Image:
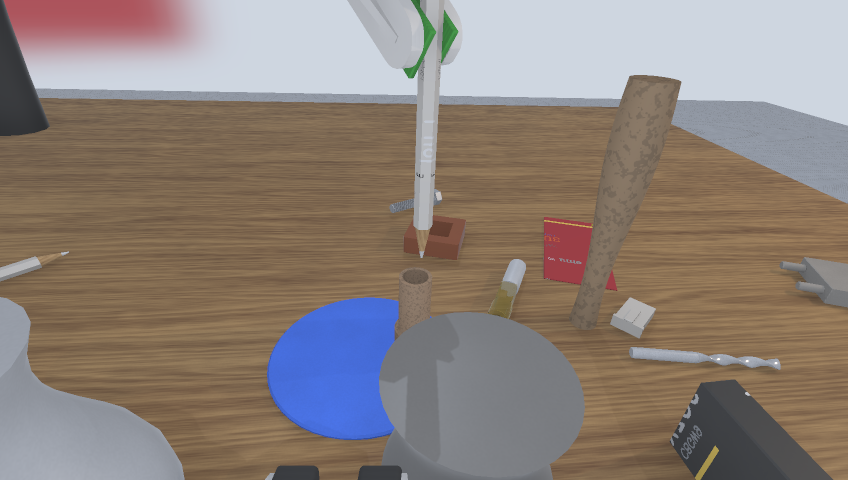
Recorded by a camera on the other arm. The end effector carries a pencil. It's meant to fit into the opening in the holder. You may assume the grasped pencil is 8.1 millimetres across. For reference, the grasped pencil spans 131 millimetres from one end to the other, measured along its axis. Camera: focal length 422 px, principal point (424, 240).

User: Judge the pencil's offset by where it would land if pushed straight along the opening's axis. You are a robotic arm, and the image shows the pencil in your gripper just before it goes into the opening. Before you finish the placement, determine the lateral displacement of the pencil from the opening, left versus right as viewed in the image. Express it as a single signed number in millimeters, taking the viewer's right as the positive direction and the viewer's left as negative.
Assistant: +2.4 mm
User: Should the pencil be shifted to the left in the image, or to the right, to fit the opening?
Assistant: It should be shifted to the left.
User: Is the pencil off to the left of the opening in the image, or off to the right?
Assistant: It's off to the right.
